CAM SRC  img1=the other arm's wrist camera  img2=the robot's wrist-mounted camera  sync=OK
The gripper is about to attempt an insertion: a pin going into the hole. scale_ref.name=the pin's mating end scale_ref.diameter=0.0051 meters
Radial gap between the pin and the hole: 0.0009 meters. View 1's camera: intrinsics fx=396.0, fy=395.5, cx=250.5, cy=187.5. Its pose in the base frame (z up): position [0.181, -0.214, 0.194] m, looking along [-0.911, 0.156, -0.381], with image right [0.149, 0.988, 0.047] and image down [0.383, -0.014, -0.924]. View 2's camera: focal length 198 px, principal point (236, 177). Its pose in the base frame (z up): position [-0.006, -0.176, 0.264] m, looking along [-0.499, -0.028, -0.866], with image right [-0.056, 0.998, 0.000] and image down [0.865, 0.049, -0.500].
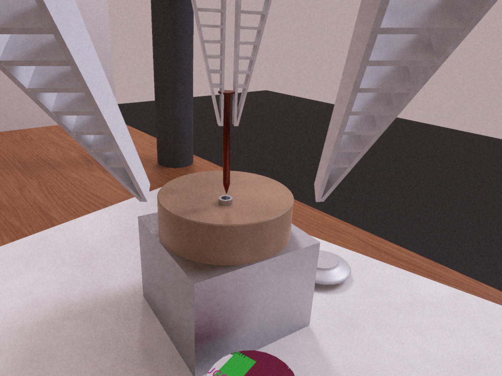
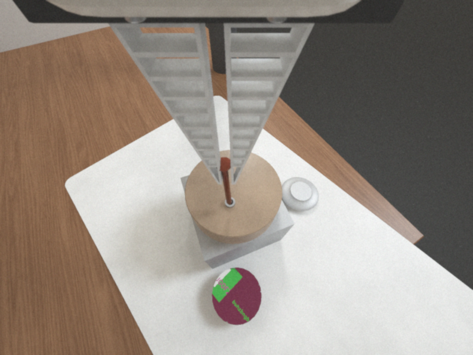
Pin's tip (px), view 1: (226, 193)
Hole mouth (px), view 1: (225, 197)
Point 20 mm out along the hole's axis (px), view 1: (226, 172)
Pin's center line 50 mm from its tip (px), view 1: (226, 125)
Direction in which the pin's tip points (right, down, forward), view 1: [-0.02, 0.92, 0.38]
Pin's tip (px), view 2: (229, 204)
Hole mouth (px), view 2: (230, 201)
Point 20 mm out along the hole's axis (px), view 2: (229, 193)
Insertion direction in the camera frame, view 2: [0.00, 0.50, 0.87]
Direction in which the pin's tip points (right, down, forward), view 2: [0.02, 0.50, 0.86]
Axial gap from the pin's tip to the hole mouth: 6.0 mm
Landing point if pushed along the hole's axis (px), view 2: (229, 207)
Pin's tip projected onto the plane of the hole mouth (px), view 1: (226, 201)
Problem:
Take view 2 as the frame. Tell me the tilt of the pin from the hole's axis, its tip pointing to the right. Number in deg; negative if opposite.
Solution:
1
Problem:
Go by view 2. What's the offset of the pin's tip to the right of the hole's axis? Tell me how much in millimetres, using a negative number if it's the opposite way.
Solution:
-0.8
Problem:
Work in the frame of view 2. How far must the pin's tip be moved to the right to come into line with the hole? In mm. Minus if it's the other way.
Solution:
0.8
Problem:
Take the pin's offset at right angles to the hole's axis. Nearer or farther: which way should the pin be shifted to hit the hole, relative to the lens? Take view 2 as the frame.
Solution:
Farther
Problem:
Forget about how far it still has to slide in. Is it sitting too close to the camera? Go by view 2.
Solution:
Yes
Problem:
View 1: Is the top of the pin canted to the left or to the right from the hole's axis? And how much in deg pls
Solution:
Left, 1°
